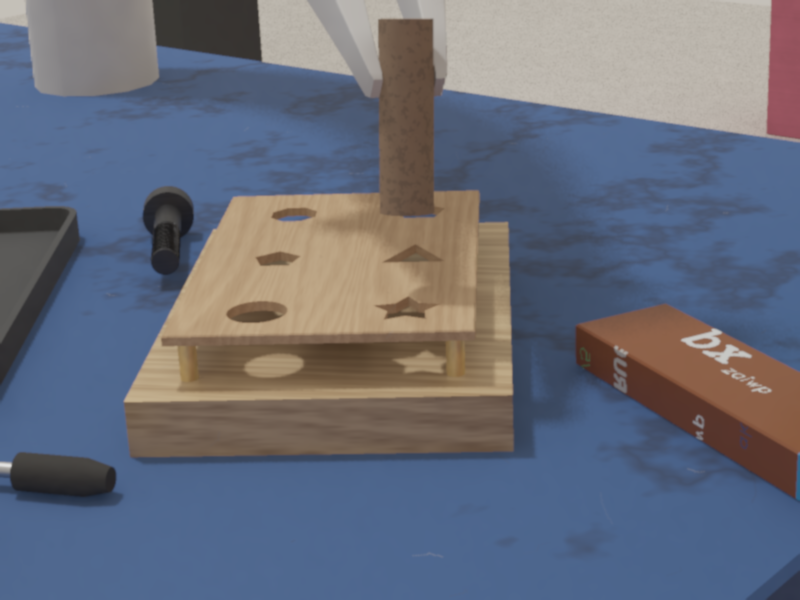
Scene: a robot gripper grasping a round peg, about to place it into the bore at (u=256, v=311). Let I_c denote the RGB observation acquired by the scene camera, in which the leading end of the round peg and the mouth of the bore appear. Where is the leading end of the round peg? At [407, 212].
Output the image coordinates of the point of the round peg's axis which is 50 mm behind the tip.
[405, 29]

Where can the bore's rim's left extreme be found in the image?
[226, 313]

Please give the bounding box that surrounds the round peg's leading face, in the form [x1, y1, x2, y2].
[380, 209, 433, 216]

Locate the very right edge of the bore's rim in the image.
[287, 310]

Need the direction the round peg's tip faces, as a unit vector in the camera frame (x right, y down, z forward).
[0.01, 0.98, 0.19]

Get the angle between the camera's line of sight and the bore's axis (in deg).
69°

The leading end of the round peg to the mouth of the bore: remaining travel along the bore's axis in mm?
22.4 mm

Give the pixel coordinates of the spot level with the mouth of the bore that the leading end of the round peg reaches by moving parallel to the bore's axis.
[410, 288]

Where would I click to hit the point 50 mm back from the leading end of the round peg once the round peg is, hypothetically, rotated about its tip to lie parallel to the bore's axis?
[399, 33]

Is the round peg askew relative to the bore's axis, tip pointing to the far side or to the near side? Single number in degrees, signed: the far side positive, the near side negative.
-10

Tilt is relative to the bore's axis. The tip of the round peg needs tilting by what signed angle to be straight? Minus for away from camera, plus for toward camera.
-10°

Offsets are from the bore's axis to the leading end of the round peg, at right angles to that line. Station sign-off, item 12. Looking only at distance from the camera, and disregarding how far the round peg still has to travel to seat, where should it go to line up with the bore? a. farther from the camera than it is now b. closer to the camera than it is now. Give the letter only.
b

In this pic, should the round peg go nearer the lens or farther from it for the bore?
Nearer

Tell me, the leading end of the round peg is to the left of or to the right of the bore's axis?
right

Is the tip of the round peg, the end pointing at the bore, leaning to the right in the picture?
No
